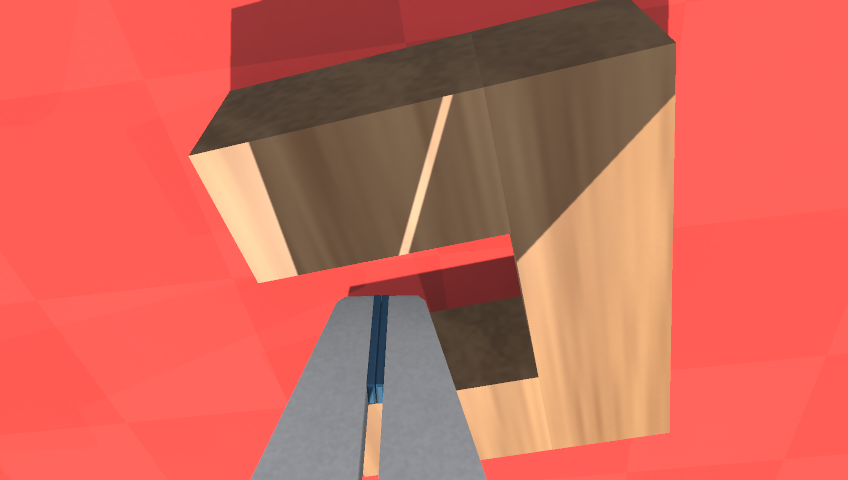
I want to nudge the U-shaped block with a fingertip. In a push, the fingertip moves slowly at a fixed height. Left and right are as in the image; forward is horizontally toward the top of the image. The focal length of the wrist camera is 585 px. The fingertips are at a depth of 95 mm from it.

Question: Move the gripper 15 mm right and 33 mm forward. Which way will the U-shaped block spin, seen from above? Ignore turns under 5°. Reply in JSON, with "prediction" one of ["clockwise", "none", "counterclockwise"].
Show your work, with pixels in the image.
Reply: The push goes from (382, 303) to (486, 115).
In the image, it goes mostly up.
The center of mass is at (494, 274). Projected to the push's height, it's at (495, 281).
The push's line passes left of the center of mass.
Pushing up, left of the center of mass, turns it clockwise.
Answer: {"prediction": "clockwise"}
